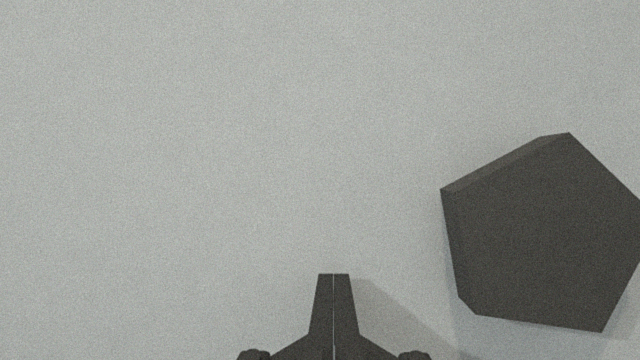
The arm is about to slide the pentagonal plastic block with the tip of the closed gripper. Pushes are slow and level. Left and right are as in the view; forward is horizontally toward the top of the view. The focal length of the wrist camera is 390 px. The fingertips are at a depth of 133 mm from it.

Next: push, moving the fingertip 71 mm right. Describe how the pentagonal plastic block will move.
It slides, and turns counterclockwise by about 40° (seen from above).

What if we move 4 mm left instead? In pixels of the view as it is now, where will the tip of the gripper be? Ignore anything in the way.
(321, 288)

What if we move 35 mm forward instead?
(333, 187)

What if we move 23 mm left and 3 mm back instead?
(266, 296)
